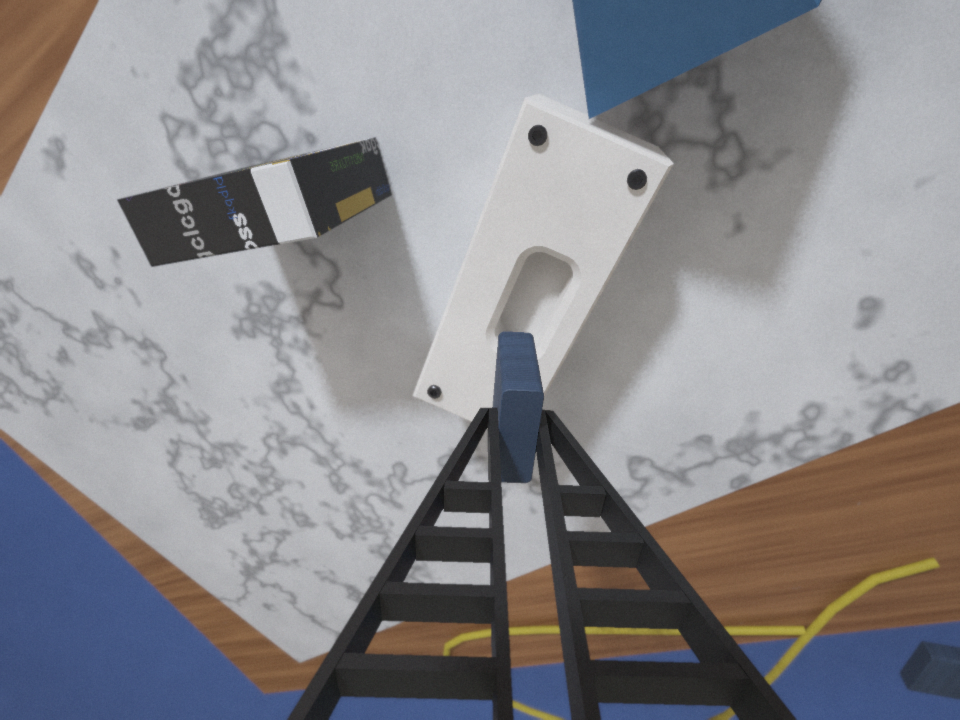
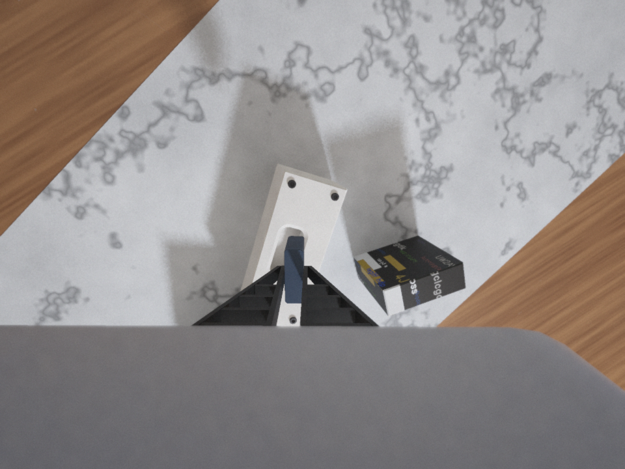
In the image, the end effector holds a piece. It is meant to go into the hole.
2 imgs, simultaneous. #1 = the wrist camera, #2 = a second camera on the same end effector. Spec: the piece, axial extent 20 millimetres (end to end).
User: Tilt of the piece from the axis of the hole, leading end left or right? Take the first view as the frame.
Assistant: Left
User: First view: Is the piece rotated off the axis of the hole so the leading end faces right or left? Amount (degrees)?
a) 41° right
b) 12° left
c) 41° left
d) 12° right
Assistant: b
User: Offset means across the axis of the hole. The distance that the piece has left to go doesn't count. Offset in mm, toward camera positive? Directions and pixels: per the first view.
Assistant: -6.1 mm
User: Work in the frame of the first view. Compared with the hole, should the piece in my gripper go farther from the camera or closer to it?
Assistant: It should go closer to the camera.
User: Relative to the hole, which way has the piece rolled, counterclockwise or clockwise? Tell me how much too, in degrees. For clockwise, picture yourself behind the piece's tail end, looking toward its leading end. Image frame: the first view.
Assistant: Counterclockwise, 17°
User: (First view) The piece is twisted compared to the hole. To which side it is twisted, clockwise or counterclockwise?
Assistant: Counterclockwise
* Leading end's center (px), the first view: (511, 376)
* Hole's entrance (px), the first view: (531, 308)
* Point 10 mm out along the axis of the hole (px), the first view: (526, 324)
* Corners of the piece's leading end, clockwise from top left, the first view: (498, 330), (534, 332), (523, 417), (491, 416)
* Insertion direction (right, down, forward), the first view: [0.20, -0.48, 0.86]
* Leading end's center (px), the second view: (296, 260)
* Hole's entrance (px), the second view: (287, 253)
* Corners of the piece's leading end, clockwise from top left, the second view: (287, 235), (304, 235), (304, 283), (288, 283)
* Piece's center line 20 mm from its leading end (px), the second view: (293, 276)
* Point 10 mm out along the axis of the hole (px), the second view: (289, 260)
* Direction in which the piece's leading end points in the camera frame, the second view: [0.00, -0.25, 0.97]
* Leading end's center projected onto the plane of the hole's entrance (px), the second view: (288, 242)
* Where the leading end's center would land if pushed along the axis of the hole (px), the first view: (525, 329)
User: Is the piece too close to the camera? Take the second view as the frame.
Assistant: Yes.
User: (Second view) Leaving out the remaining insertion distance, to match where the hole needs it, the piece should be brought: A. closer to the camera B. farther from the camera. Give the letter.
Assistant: B
